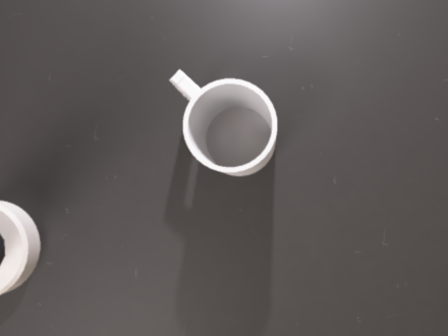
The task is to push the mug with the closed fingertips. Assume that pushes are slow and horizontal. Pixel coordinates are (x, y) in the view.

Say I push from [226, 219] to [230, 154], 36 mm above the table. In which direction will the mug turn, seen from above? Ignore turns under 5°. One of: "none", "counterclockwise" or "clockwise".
none
